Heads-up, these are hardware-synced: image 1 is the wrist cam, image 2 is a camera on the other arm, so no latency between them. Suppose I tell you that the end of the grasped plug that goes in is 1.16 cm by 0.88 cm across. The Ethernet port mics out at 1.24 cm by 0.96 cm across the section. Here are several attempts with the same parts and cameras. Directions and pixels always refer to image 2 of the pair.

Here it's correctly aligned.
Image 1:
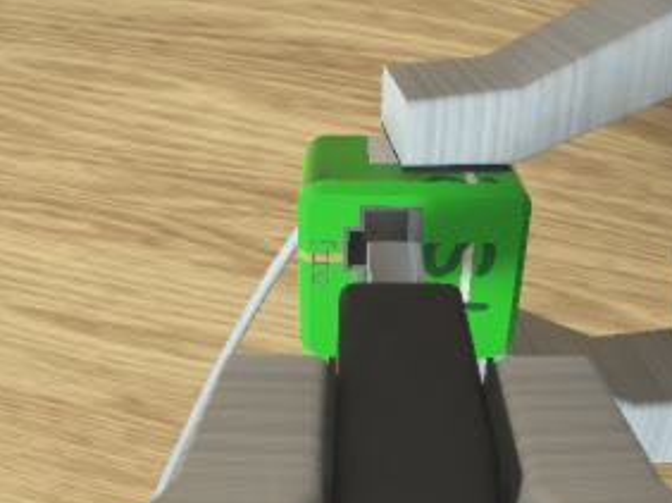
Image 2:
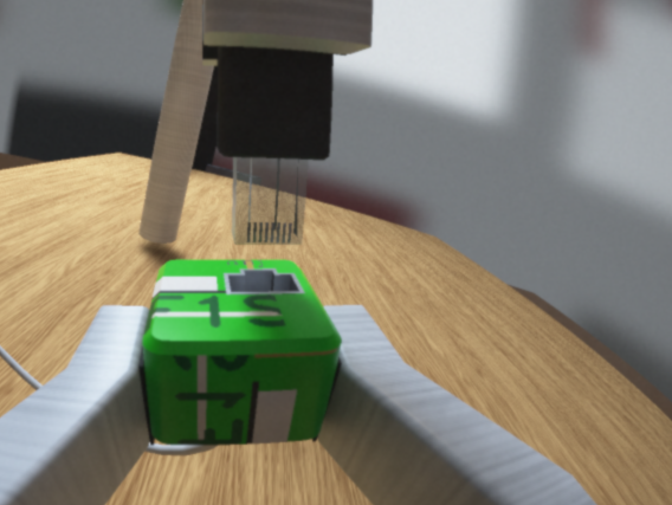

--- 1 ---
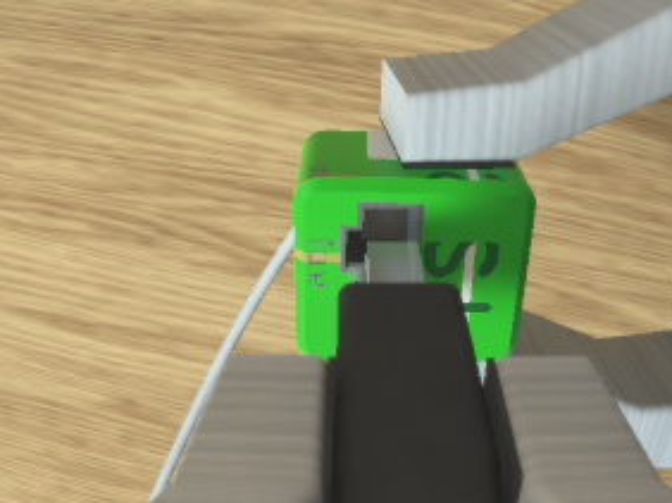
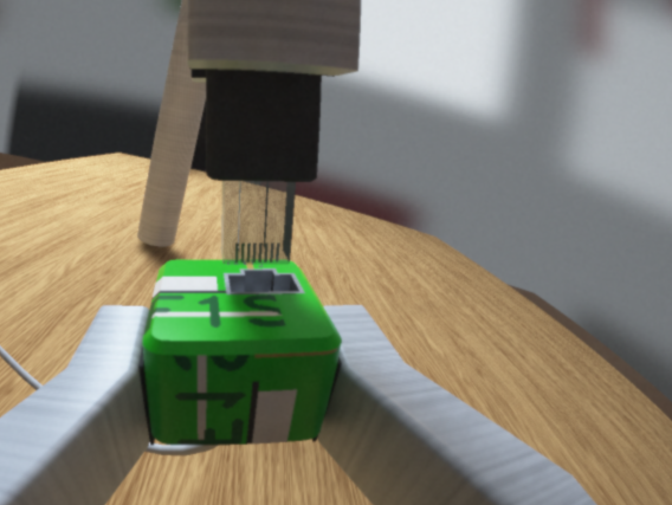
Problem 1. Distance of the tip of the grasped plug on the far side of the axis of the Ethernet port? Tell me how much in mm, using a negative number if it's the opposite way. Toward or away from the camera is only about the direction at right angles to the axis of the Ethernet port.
-0.4
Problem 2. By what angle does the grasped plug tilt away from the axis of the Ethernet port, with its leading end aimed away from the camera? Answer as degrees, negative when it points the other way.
0
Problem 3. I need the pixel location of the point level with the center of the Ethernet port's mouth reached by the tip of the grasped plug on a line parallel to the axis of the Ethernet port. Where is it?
(252,283)
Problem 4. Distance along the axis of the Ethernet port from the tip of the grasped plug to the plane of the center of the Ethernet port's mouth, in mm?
5.1 mm

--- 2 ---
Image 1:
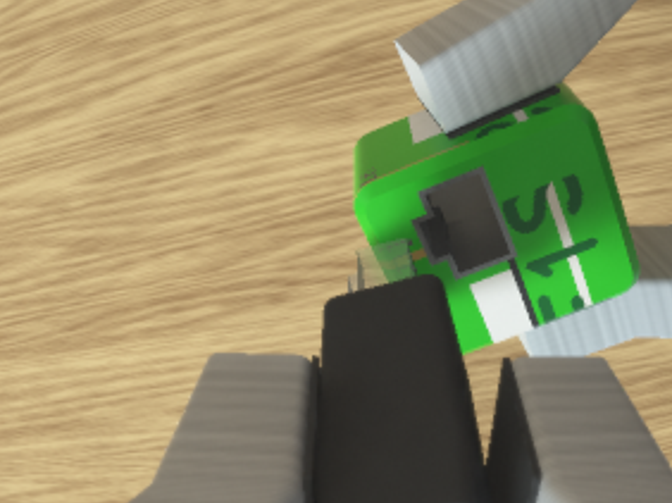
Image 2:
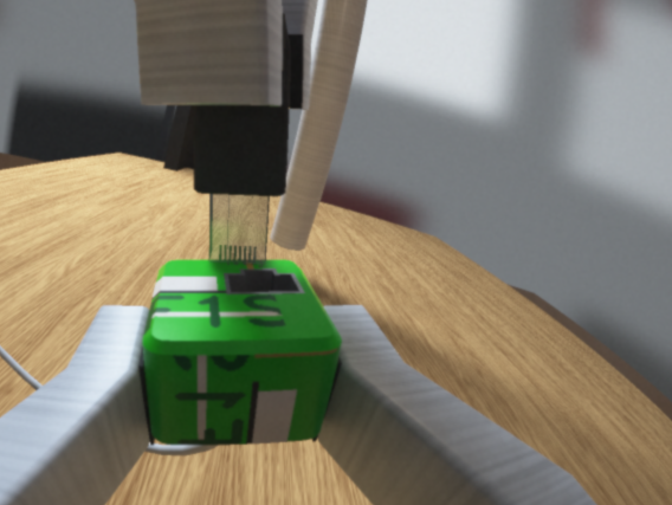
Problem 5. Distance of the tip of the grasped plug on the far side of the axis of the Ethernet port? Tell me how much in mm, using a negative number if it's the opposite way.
11.5
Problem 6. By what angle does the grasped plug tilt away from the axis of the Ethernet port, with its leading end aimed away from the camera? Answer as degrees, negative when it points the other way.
0
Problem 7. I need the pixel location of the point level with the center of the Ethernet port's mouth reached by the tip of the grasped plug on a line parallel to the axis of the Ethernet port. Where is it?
(237,258)
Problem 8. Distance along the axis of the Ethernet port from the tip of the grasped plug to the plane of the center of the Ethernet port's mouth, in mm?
0.2 mm

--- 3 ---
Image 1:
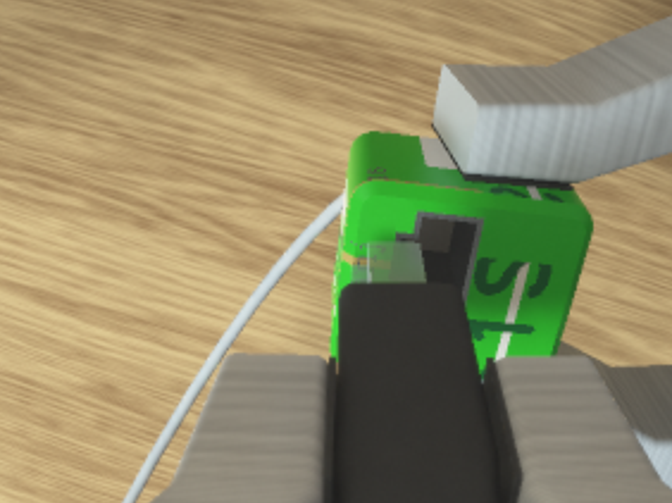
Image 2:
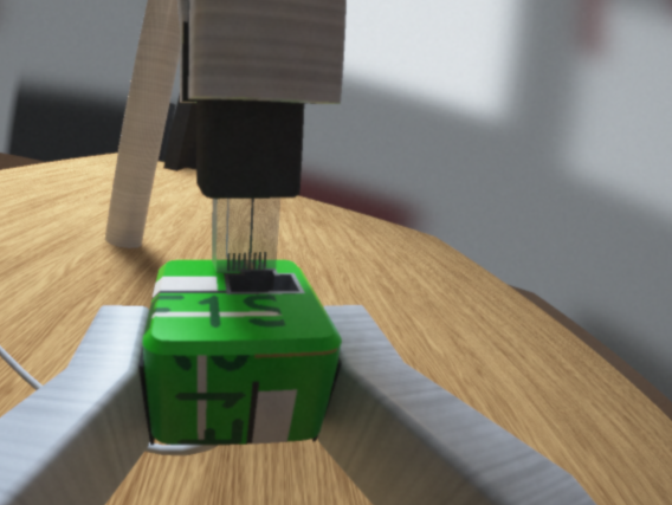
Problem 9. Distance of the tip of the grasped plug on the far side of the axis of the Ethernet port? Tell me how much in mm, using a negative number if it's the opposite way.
5.7
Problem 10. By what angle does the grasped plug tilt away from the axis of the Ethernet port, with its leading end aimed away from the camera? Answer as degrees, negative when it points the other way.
0
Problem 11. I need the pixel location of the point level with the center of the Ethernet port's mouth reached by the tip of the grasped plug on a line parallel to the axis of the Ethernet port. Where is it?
(242,269)
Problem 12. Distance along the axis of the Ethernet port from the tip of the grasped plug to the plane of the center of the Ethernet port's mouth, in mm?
0.9 mm
